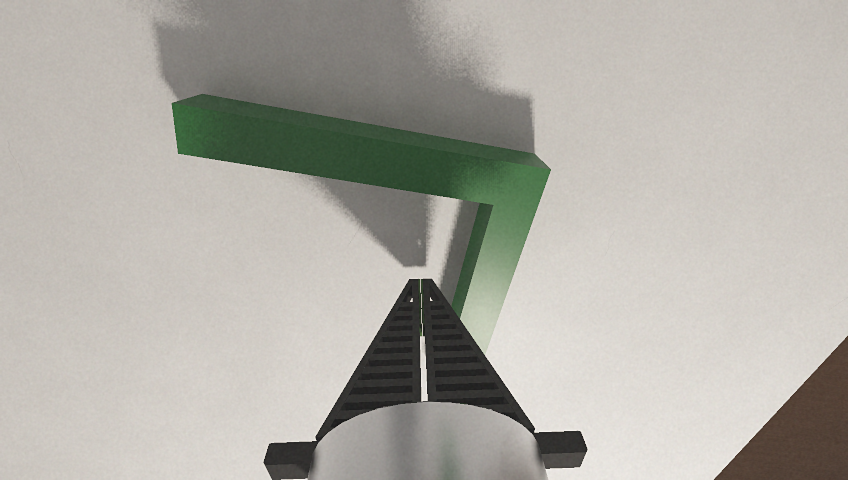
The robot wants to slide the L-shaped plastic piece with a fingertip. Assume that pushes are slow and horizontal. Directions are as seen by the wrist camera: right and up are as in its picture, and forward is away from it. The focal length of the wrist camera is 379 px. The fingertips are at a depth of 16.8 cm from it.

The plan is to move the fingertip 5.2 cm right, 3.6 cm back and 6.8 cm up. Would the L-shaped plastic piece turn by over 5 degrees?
Yes
